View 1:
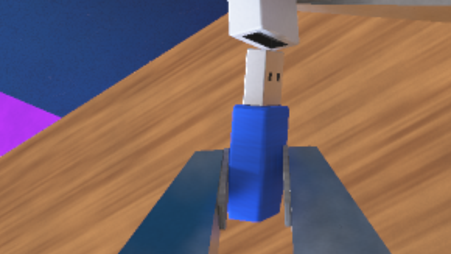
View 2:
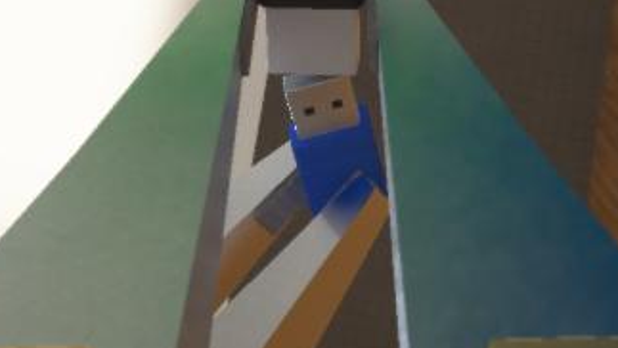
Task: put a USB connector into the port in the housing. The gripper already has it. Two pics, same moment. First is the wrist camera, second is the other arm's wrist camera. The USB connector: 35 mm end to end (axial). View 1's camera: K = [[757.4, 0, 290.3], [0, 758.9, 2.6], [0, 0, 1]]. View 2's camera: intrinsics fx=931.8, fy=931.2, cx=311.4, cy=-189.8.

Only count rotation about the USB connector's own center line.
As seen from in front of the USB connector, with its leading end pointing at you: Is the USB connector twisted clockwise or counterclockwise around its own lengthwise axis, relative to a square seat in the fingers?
Clockwise
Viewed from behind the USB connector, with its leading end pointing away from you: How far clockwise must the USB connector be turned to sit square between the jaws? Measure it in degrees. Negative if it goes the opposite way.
+19
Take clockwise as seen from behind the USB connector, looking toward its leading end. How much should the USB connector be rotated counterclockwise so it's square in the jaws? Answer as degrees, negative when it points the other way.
-19
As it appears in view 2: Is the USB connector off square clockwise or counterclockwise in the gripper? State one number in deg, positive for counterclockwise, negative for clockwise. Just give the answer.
-19
